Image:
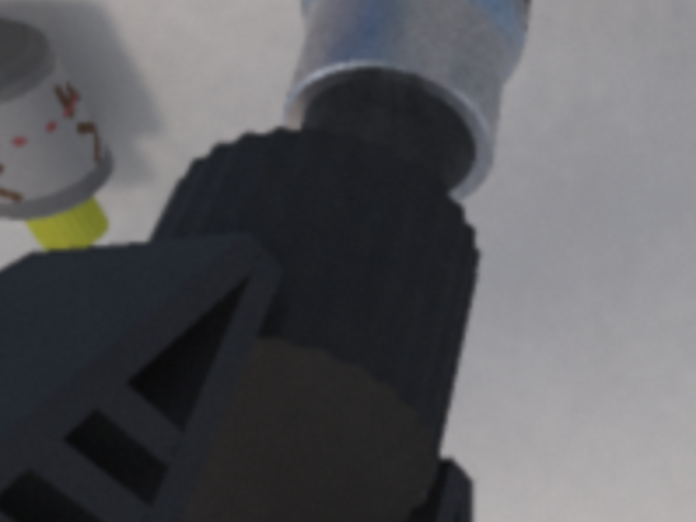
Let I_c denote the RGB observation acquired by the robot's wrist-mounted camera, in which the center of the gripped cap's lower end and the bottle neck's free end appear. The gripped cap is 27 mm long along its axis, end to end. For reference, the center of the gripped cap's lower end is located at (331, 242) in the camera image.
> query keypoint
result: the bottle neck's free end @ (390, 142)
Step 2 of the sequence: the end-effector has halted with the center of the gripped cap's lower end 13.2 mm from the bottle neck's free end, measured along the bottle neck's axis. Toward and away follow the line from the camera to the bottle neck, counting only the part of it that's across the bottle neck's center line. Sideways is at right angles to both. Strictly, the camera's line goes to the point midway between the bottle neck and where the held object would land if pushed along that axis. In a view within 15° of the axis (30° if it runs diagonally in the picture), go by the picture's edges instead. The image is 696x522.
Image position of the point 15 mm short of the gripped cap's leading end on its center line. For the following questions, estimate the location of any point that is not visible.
(294, 348)
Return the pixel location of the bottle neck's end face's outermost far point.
(374, 210)
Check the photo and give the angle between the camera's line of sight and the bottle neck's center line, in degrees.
40
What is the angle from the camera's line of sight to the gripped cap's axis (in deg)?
41
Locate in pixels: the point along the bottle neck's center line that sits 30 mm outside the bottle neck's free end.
(344, 359)
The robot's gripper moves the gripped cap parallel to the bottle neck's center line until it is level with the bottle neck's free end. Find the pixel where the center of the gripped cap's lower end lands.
(352, 154)
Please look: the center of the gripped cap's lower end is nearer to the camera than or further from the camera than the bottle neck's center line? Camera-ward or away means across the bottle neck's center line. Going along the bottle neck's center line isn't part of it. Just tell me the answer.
Further
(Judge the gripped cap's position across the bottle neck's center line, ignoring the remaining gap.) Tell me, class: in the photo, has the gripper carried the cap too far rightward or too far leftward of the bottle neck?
It has carried it too far leftward.
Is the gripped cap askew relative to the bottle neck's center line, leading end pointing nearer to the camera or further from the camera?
Further
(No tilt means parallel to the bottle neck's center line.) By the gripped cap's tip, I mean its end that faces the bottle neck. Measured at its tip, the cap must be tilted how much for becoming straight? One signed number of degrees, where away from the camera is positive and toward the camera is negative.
-3°
